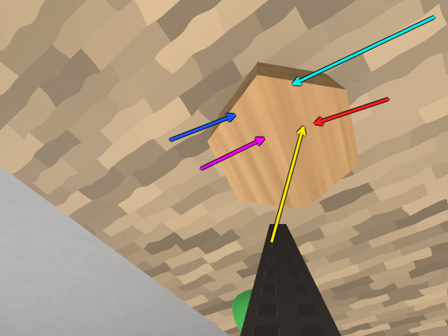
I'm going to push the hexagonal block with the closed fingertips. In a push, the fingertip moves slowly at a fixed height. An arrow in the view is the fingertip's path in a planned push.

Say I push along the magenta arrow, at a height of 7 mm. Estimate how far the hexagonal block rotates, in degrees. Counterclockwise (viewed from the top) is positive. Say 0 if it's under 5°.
0
